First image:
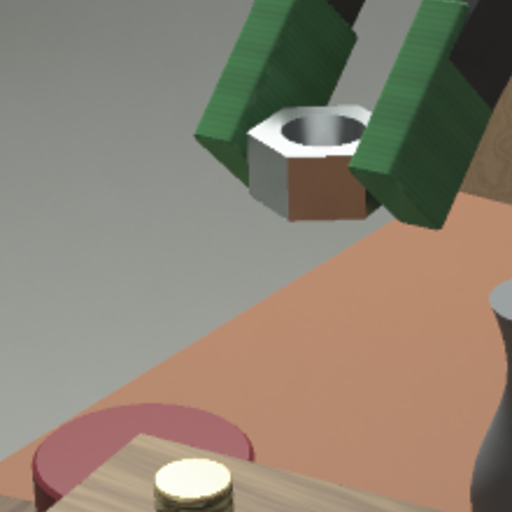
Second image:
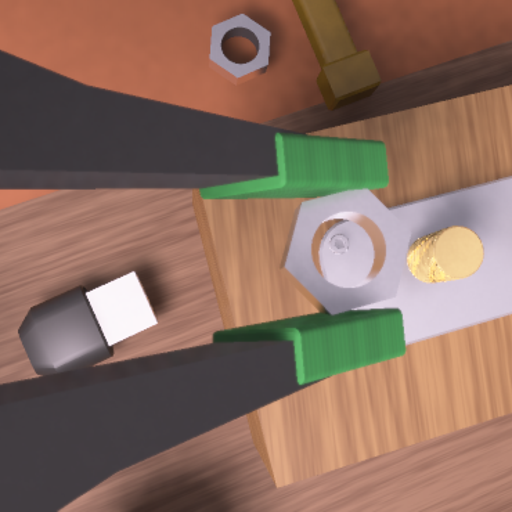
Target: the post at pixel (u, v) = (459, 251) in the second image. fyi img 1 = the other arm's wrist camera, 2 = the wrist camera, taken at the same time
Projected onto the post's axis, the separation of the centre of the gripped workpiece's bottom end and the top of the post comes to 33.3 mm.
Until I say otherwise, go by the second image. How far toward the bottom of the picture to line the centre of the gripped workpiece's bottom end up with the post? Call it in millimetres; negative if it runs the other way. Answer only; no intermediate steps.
-3.4
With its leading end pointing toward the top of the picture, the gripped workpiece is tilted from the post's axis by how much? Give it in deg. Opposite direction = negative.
0
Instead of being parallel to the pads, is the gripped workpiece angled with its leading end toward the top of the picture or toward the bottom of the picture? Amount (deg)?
3° down
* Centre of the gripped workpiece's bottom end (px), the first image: [324, 195]
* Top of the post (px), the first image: [192, 477]
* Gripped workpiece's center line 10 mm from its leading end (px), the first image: [323, 131]
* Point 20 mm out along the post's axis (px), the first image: [186, 356]
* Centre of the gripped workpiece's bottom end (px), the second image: [339, 254]
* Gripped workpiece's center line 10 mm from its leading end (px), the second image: [348, 249]
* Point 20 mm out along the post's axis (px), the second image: [488, 244]
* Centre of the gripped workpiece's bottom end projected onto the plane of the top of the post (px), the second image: [314, 265]
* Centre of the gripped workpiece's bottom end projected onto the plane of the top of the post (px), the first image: [327, 392]
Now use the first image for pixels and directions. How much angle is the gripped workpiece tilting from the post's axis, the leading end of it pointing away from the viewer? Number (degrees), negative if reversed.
0
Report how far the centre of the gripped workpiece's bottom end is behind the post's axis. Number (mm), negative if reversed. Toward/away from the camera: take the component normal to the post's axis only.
24.9
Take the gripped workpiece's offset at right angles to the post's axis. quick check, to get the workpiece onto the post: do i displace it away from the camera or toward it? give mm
toward the camera, 24.9 mm
